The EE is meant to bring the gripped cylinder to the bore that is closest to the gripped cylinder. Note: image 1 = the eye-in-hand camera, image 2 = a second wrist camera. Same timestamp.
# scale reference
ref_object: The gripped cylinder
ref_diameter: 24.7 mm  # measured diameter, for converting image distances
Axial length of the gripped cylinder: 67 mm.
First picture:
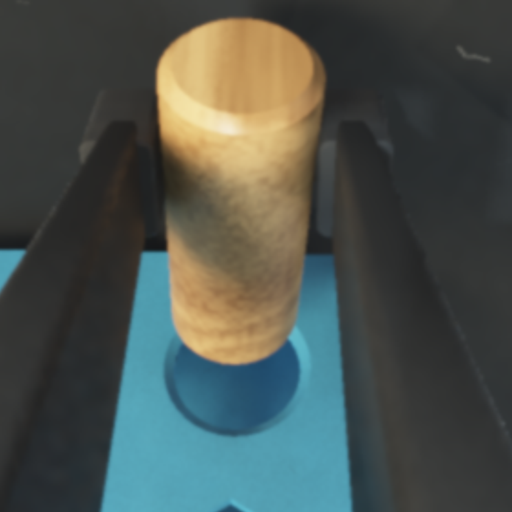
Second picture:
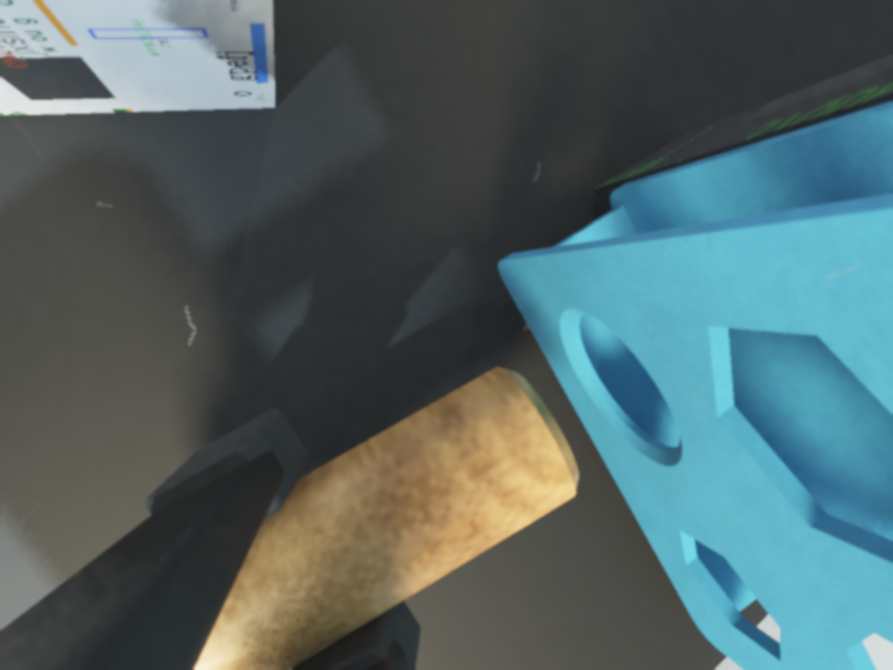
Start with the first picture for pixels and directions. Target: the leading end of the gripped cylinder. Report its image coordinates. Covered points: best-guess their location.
(235, 312)

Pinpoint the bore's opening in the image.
(237, 365)

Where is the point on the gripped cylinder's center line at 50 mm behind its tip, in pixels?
(239, 141)

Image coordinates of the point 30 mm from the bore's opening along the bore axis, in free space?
(232, 288)

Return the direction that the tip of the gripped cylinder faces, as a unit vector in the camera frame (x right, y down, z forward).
[-0.05, 0.69, 0.72]

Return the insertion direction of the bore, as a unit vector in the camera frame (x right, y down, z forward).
[0.00, 0.66, 0.75]

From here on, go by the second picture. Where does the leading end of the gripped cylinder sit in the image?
(543, 425)

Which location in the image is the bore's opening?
(616, 387)

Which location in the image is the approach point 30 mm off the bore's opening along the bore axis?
(464, 490)

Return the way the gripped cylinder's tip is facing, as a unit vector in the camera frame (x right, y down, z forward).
[0.87, -0.48, 0.13]

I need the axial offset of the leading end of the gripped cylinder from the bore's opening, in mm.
12.6 mm

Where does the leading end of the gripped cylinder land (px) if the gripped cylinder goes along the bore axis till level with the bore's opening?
(603, 384)

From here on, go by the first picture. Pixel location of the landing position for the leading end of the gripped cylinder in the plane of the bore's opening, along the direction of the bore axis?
(236, 343)

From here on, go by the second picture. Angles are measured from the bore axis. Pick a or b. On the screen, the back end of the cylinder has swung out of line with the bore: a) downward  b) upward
b

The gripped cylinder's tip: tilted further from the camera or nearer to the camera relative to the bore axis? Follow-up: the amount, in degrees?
nearer, 1 degree

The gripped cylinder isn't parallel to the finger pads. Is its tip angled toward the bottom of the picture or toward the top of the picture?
down

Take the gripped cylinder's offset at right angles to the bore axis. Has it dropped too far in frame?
No

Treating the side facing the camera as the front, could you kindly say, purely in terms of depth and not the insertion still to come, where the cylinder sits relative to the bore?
Behind it

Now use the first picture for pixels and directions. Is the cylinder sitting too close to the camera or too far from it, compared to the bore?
Too far
